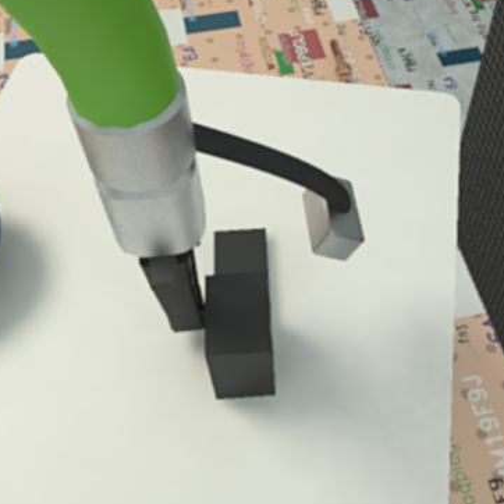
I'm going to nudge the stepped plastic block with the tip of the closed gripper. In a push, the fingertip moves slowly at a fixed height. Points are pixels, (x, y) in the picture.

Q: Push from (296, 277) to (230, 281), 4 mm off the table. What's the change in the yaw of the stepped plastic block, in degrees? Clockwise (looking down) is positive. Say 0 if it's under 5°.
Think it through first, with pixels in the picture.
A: In the picture, it goes mostly left.
The center of mass is at (241, 325). Projected to the push's height, it's at (243, 342).
The push's line passes above the center of mass.
Pushing left, above the center of mass, turns it counterclockwise.
Answer: -32
